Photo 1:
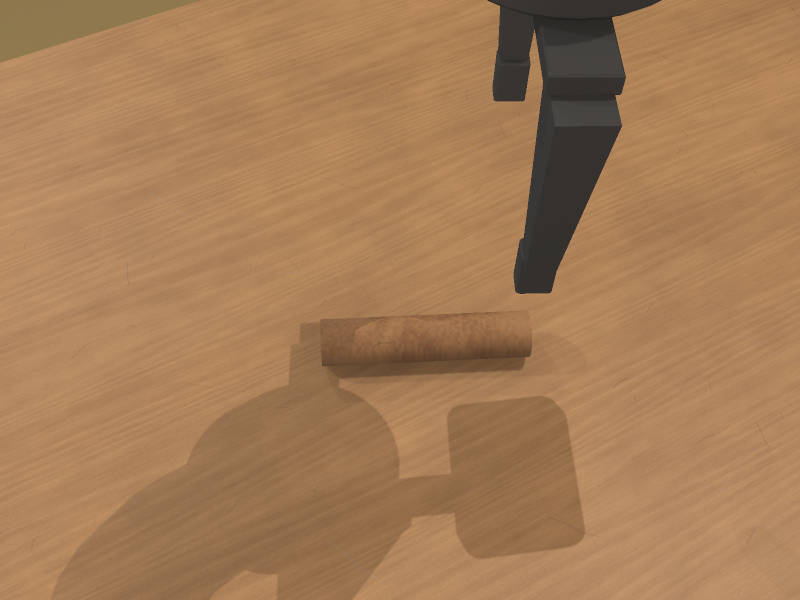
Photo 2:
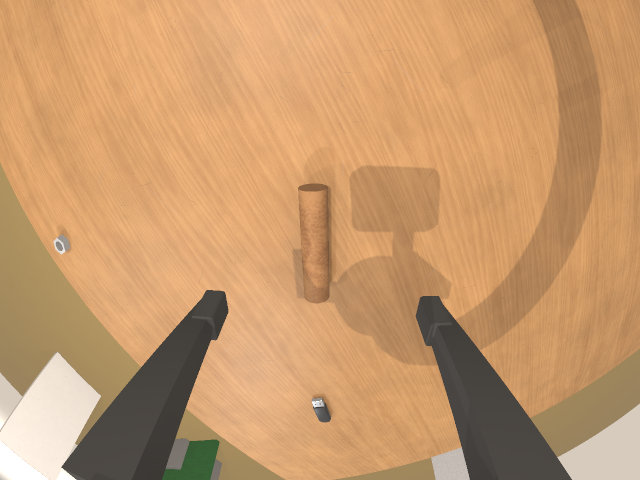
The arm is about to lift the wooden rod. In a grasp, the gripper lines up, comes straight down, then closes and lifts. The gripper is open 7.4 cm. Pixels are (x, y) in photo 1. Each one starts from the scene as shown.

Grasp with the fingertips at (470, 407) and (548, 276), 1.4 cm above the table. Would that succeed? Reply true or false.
false

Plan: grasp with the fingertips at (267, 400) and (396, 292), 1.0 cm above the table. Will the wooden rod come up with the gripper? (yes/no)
no

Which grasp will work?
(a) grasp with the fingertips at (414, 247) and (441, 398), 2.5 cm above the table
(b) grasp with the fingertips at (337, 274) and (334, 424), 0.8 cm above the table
(b)

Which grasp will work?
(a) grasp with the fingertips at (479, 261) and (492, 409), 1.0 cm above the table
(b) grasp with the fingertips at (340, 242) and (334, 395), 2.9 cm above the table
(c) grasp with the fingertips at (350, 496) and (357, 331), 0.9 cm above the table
(a)
